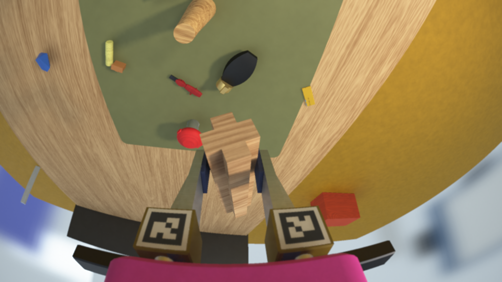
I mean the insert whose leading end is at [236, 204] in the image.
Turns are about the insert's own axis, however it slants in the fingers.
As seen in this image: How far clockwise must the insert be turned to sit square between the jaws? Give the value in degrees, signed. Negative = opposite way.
19.5
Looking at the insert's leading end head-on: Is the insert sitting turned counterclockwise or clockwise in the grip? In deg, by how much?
clockwise, 19.5°
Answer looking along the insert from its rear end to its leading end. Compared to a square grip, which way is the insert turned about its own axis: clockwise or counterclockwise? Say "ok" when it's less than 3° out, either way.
counterclockwise
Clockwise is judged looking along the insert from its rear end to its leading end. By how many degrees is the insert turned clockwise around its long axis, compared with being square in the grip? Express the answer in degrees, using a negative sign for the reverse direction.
-19.5
